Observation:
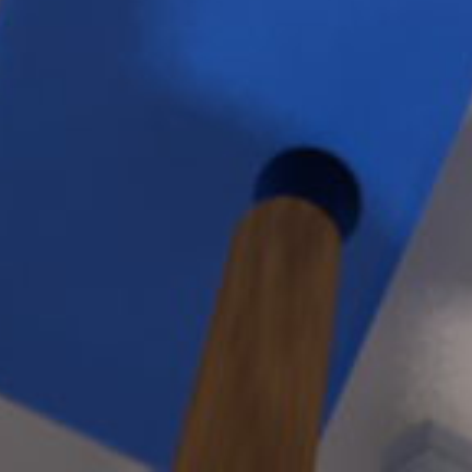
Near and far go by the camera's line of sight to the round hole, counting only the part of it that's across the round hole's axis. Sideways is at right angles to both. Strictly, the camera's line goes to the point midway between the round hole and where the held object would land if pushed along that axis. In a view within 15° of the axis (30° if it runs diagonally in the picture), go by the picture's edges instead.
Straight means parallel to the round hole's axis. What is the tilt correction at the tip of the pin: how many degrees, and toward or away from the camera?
4° away from the camera

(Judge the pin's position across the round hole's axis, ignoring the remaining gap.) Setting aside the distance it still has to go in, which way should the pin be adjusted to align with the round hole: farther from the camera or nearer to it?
Nearer

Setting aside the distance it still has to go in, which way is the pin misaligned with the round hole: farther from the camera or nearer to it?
Farther

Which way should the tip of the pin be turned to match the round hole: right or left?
Right
